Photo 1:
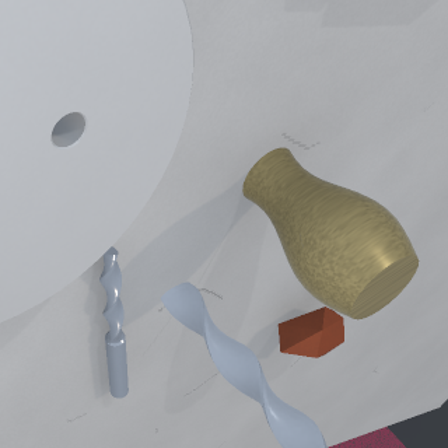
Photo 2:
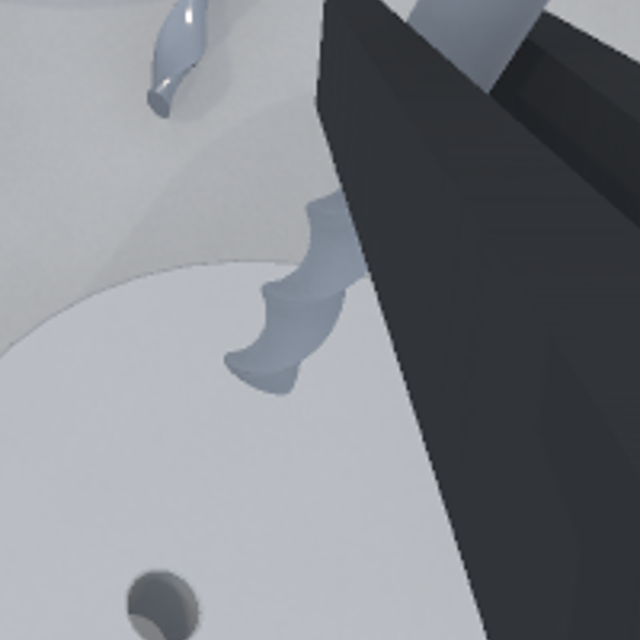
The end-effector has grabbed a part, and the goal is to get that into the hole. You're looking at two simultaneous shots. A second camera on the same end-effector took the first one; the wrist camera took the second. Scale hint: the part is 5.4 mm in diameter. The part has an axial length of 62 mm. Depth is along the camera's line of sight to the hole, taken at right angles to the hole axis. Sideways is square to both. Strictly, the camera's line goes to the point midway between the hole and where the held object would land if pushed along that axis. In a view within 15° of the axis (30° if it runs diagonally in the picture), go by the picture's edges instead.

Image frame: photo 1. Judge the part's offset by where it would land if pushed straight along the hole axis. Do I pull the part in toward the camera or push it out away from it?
Pull it in toward the camera, 10.0 mm.
